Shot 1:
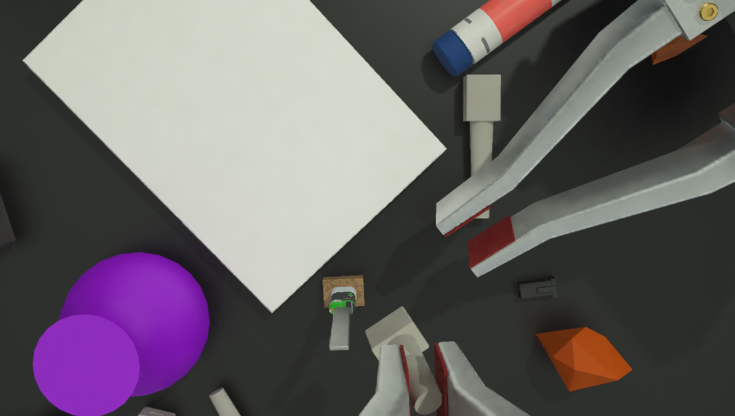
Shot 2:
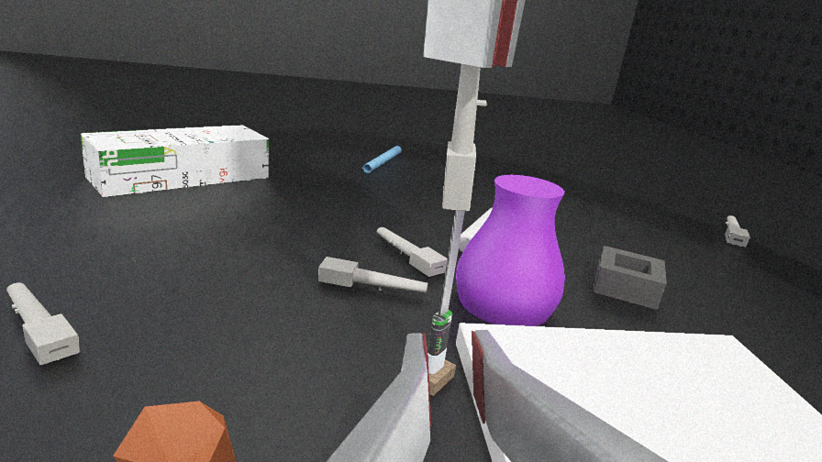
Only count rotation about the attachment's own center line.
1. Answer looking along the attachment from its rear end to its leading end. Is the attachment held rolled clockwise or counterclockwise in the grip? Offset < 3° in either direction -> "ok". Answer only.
Counterclockwise
